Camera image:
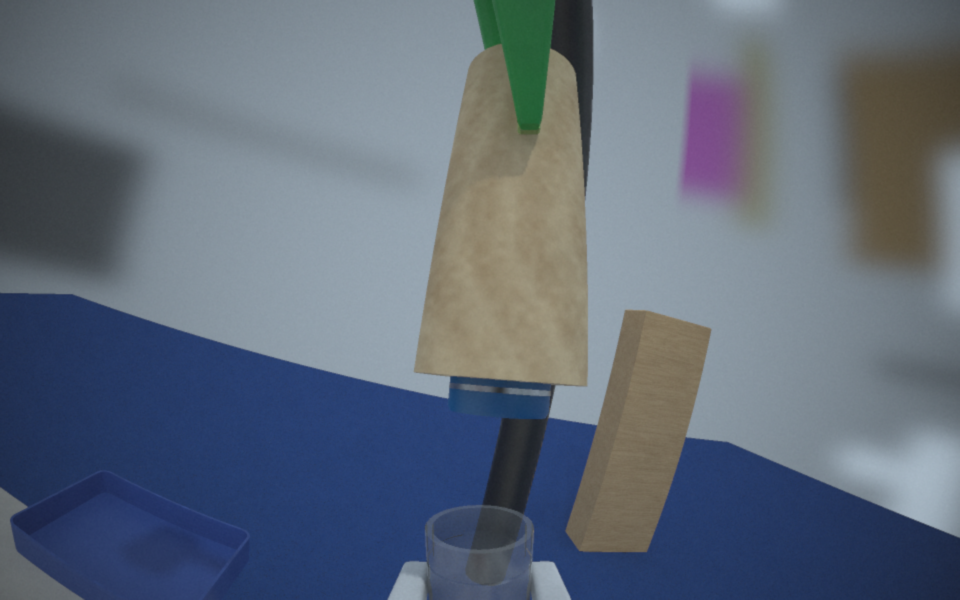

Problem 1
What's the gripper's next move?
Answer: Swing the grasped part's tail end 4.8° to the left and 8.8° toward the viewer, pivoting on its tip. Shift the grasped part 4 mm to the left and 5 mm away from the viewer. Then slide it straight in.
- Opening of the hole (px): (479, 526)
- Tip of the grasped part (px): (497, 414)
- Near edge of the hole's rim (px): (478, 549)
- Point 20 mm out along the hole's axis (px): (479, 442)
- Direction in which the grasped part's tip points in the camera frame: [-0.09, 0.98, -0.18]
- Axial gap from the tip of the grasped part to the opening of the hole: 27 mm
